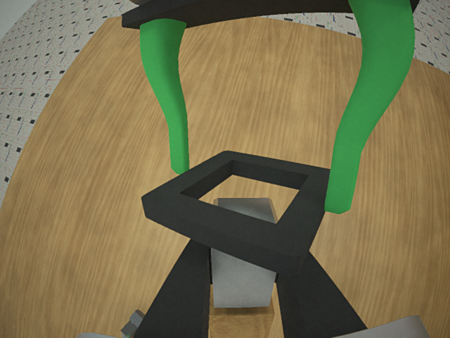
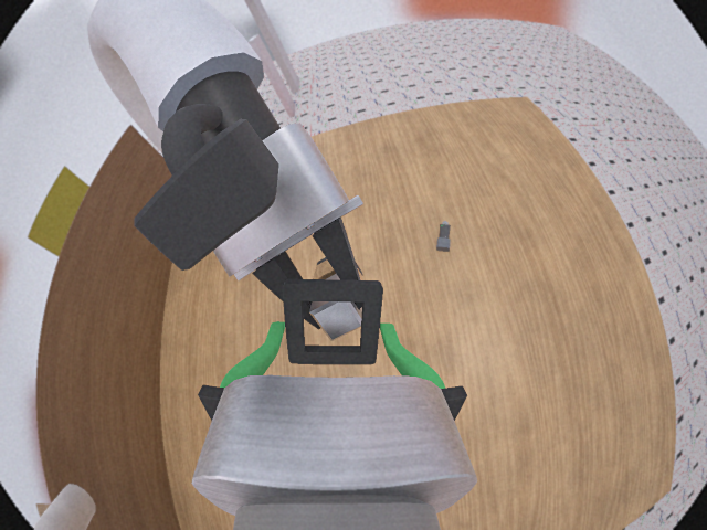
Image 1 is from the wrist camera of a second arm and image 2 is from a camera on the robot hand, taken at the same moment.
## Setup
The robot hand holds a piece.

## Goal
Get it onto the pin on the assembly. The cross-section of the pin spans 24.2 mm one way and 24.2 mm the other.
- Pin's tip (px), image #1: (244, 211)
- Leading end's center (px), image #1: (248, 201)
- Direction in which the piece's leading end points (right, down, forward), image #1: [0.04, 0.92, 0.40]
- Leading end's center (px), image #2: (332, 322)
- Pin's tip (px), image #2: (337, 320)
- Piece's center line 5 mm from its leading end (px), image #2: (332, 326)
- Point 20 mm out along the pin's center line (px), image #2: (336, 340)
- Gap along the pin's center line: 6.6 mm
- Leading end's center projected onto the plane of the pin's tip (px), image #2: (333, 316)
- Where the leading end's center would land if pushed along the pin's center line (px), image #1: (247, 217)
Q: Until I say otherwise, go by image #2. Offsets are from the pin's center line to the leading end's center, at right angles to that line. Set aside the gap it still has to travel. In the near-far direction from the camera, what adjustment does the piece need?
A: Move it farther from the camera.
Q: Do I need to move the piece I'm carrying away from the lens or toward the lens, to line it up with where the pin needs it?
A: I need to move it away from the lens.
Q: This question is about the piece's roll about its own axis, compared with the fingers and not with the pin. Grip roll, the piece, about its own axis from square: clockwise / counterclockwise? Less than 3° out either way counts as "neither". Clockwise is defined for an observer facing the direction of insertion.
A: neither
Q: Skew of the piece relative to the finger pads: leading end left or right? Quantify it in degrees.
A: 0°
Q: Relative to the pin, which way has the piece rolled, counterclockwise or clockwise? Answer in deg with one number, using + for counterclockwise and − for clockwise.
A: -32
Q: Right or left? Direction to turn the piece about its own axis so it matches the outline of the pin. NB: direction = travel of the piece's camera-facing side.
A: Left
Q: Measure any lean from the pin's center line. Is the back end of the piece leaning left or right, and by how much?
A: Right, 2°
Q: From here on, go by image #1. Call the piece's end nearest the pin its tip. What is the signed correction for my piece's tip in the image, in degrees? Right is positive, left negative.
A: -2°
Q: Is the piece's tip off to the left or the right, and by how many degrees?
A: The right, 2°
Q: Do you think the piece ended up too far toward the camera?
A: Yes
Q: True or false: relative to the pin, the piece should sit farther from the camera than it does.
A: True
